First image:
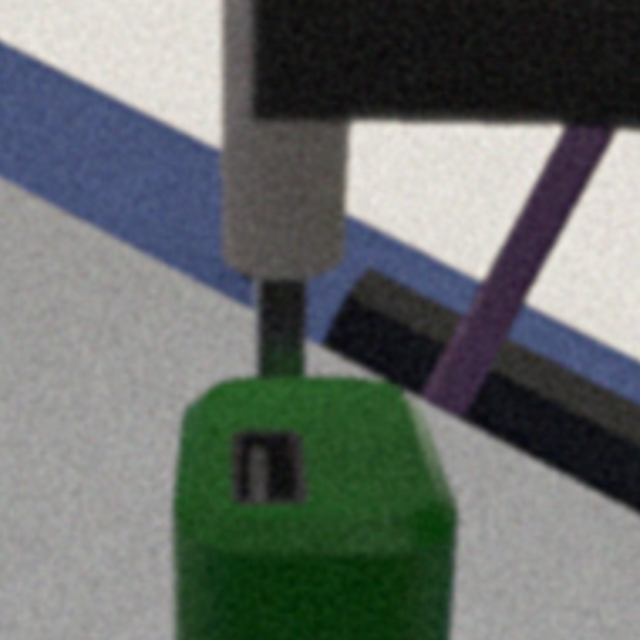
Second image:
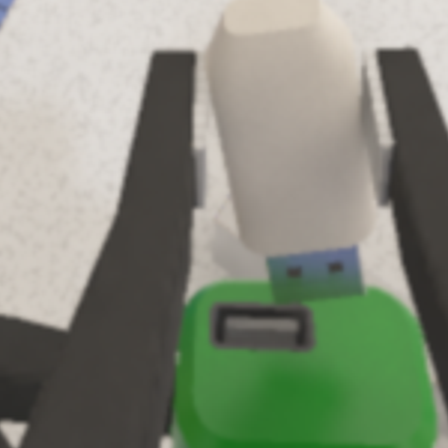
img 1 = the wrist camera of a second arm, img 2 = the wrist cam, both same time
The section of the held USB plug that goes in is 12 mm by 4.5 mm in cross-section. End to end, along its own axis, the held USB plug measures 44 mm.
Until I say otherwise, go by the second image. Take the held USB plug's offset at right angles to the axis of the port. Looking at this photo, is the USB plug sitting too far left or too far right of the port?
It's sitting too far right.

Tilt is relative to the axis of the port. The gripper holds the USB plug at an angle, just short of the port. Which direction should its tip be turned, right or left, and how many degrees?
Left, 12 degrees

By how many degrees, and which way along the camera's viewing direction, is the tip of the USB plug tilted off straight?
2° away from the camera

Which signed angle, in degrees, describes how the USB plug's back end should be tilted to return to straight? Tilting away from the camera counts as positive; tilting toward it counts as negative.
+2°
